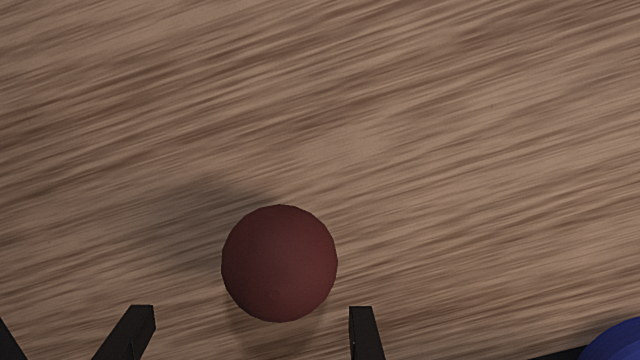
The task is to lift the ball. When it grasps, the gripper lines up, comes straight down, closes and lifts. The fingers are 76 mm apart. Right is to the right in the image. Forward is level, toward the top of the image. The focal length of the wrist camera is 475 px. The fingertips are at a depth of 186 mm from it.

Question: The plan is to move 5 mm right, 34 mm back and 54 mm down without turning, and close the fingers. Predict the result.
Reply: It slips out as the fingers close.
